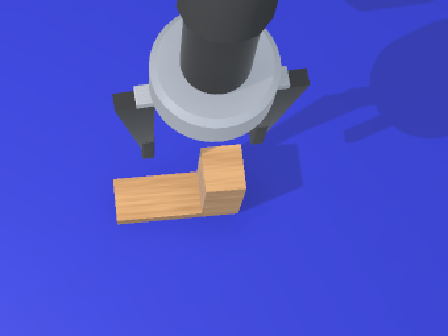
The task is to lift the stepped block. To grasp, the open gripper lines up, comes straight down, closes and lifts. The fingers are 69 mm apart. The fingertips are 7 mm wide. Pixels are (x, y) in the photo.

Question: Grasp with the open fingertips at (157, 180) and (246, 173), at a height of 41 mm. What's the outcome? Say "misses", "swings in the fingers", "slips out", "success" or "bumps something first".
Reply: success
